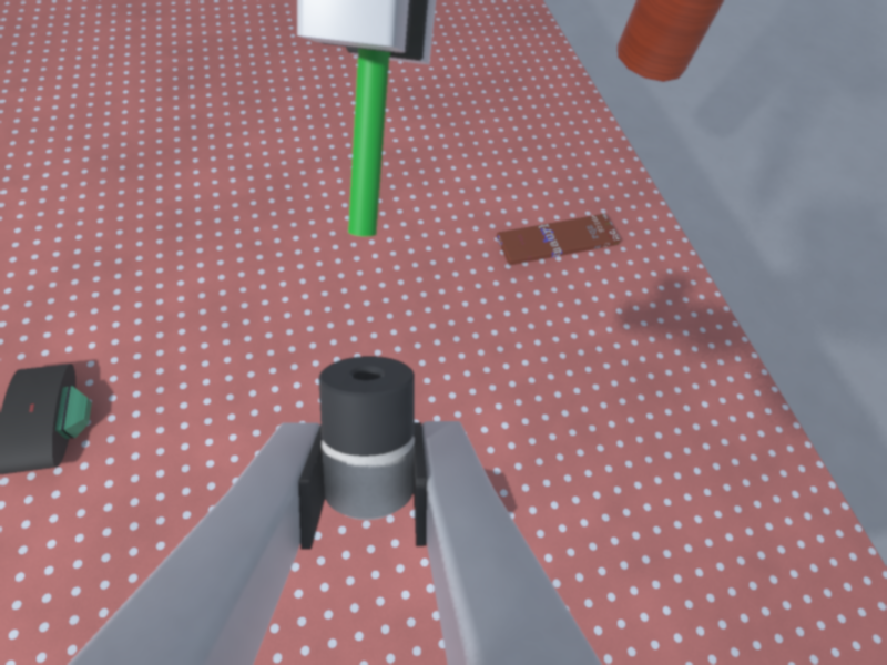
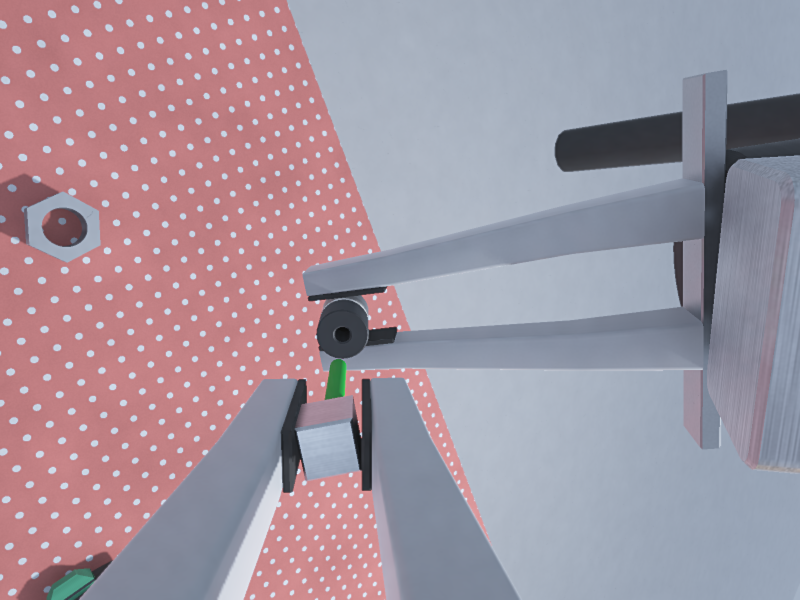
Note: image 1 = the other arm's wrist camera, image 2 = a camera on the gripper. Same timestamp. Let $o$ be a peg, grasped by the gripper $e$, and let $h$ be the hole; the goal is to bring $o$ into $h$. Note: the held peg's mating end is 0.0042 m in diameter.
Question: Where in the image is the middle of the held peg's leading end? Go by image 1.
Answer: [362, 233]
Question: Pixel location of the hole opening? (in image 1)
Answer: [367, 373]
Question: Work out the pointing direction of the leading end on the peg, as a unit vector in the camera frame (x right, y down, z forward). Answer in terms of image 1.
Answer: [-0.12, 0.92, 0.37]
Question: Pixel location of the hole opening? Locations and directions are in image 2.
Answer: [342, 335]
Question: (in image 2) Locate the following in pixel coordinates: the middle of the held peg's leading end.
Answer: [338, 366]
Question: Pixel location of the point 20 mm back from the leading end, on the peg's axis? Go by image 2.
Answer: [334, 395]
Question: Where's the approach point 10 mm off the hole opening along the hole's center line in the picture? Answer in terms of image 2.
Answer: [340, 347]
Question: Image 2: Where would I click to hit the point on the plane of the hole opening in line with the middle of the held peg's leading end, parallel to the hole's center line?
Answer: [342, 335]
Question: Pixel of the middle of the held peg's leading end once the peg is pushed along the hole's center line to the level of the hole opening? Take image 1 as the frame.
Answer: [365, 373]
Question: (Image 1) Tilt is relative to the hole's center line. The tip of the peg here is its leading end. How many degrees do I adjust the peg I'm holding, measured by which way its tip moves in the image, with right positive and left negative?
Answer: 5°
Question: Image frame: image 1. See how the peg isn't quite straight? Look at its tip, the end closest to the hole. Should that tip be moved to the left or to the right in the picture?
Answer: Right
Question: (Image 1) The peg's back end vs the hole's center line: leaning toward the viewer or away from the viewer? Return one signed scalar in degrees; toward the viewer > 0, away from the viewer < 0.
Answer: 2
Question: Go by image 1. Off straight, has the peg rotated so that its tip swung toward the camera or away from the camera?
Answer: Away from the camera
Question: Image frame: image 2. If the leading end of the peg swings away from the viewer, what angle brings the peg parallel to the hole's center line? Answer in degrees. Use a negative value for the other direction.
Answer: -5
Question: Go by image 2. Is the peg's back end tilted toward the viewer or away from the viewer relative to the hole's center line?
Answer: toward
